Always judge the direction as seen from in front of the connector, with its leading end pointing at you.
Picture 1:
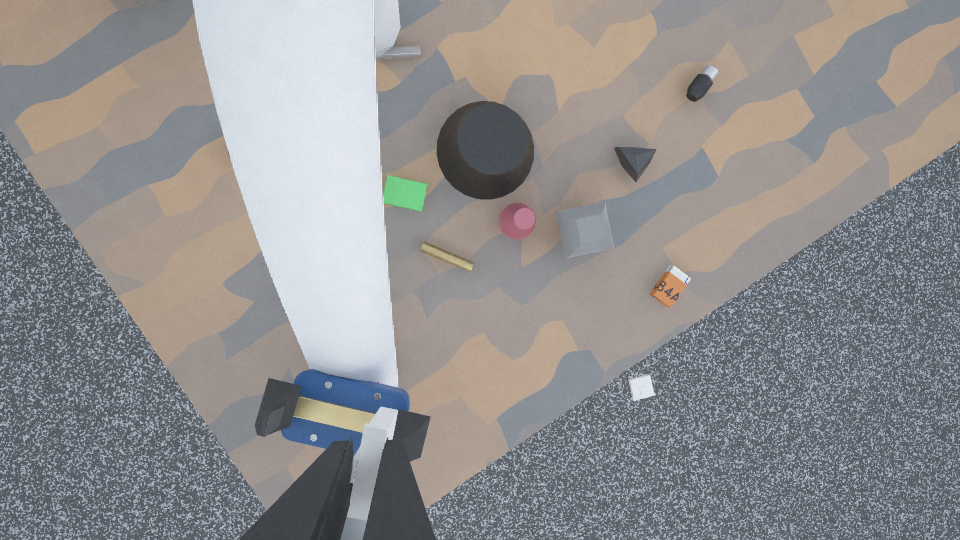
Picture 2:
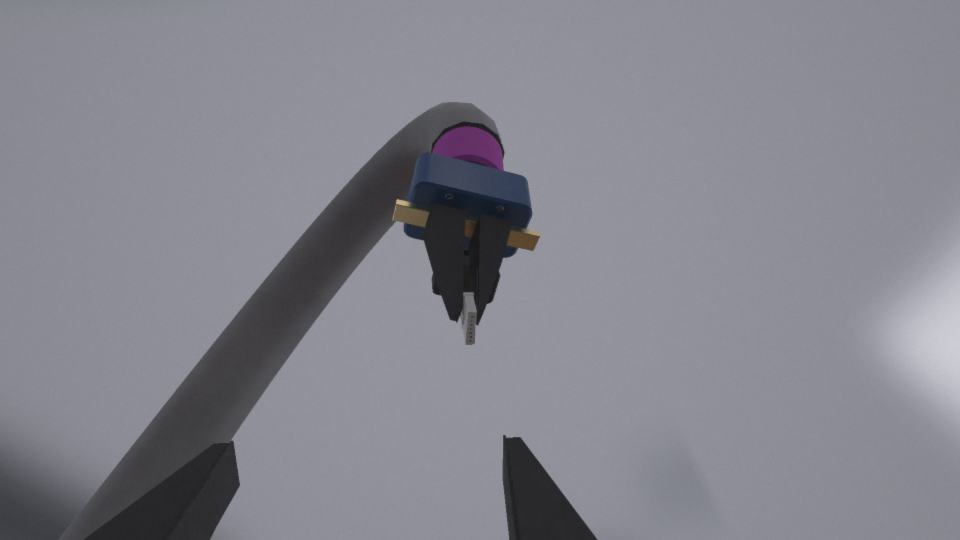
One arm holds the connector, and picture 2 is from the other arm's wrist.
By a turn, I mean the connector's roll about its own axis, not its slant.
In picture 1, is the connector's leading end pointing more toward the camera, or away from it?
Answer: Away

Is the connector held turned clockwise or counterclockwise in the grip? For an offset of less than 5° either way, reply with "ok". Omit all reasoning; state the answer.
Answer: Counterclockwise
